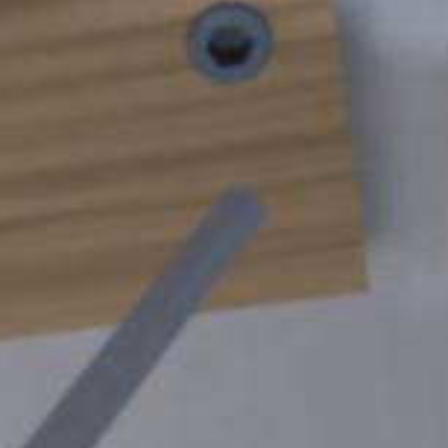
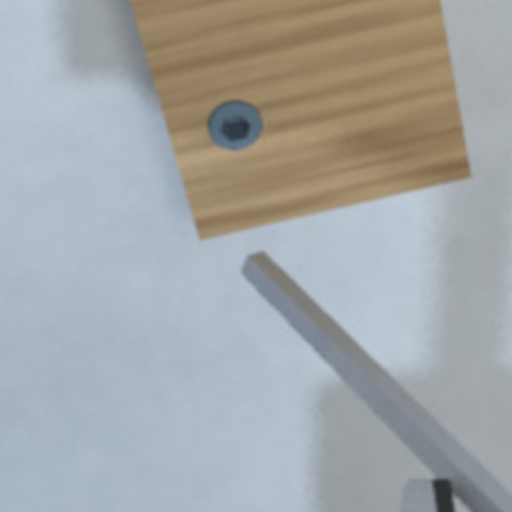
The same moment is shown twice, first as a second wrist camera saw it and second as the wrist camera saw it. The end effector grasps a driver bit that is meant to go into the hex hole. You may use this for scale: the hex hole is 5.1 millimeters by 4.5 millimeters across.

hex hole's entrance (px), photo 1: (229, 46)
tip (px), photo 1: (242, 207)
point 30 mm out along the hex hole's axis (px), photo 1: (239, 165)
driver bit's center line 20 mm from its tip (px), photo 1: (155, 321)
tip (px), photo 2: (255, 265)
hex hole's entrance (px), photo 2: (235, 128)
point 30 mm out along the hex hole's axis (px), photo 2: (251, 236)
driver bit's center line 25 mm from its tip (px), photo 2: (347, 358)
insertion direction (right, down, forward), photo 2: [-0.08, -0.44, 0.90]
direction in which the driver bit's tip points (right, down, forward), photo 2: [-0.44, -0.31, 0.84]
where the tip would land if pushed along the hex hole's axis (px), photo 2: (235, 124)
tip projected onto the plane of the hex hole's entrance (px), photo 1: (230, 52)
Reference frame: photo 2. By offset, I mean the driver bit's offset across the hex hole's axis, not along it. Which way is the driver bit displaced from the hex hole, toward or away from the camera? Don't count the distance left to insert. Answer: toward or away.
toward
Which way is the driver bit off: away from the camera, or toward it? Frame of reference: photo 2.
toward
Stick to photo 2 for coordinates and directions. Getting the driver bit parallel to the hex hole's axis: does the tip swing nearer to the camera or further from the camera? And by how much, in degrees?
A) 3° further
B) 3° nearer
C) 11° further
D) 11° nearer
B
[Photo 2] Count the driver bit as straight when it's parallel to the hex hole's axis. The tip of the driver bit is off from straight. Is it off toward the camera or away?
away
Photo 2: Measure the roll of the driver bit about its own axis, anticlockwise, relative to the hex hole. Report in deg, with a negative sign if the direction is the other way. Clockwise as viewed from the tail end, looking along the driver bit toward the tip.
-11
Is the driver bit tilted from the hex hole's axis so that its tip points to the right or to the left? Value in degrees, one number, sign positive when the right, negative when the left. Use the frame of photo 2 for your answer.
-22
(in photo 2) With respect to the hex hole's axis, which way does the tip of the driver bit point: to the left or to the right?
left
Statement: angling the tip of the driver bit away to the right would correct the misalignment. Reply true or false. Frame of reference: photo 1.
false
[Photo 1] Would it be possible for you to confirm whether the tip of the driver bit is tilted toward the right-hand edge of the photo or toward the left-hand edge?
It is tilted toward the right-hand edge.
